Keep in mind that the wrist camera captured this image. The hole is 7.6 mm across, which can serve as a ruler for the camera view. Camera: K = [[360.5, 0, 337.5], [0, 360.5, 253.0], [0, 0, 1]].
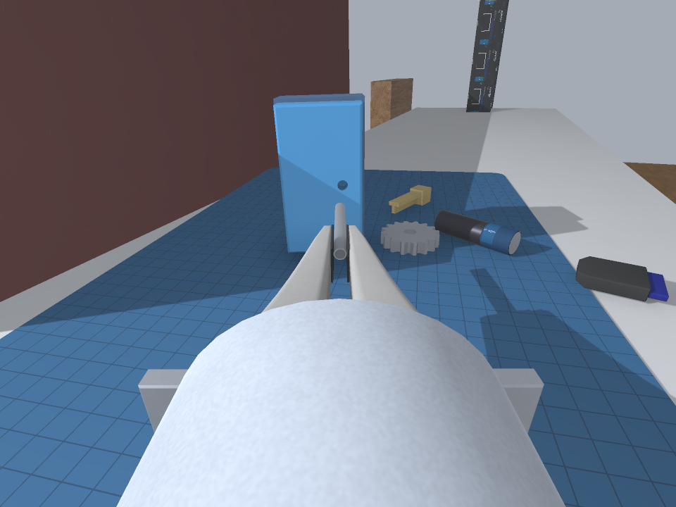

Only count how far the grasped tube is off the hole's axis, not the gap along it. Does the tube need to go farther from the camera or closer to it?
Closer to the camera, by 2 mm.
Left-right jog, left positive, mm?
-2 mm
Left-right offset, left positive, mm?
2 mm
